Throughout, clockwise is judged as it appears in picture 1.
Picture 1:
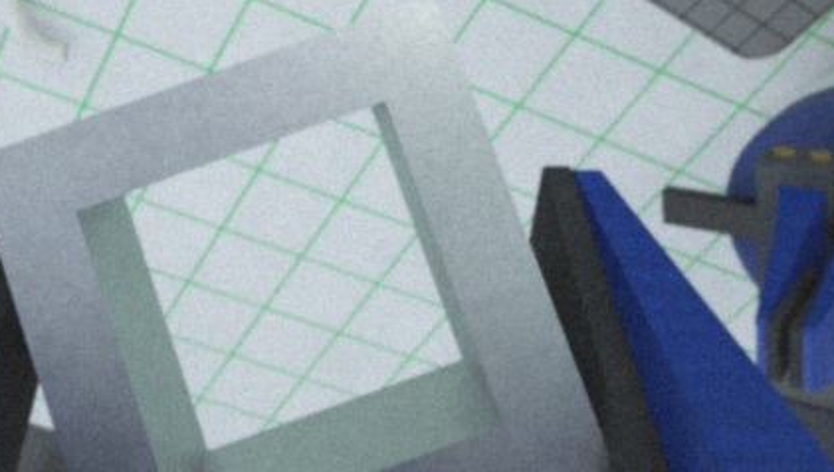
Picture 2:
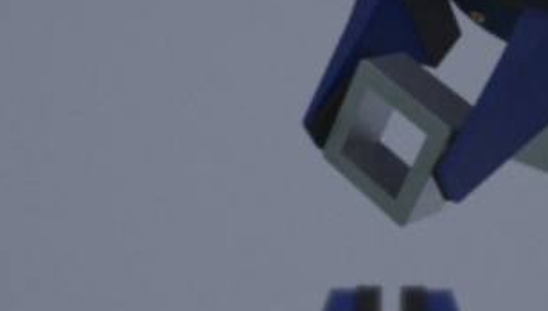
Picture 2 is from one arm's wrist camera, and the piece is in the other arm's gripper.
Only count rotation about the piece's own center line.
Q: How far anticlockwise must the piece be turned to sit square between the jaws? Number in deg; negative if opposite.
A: -20
